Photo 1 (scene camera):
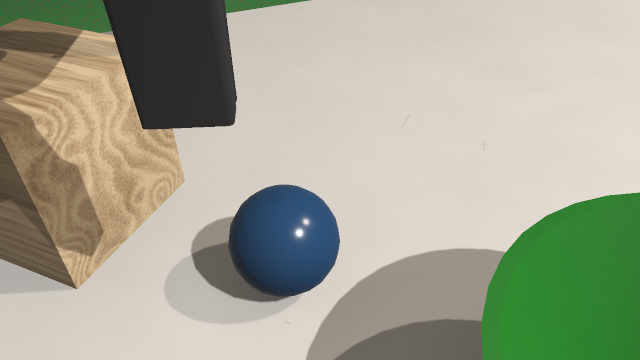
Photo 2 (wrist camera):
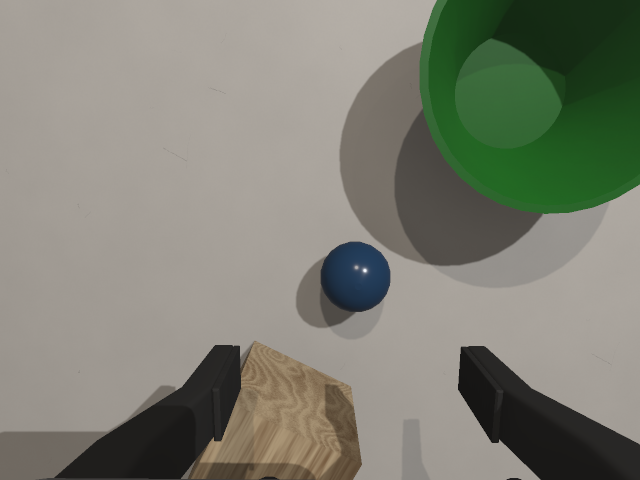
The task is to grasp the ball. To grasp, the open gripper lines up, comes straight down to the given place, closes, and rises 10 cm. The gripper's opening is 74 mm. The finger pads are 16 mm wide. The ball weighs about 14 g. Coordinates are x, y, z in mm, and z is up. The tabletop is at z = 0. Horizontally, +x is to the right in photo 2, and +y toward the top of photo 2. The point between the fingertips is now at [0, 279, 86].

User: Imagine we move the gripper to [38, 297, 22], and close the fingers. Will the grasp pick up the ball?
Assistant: No.

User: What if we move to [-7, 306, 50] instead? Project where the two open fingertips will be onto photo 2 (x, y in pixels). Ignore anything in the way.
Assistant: [239, 266] and [416, 267]

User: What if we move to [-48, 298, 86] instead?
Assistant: [95, 314] and [317, 316]
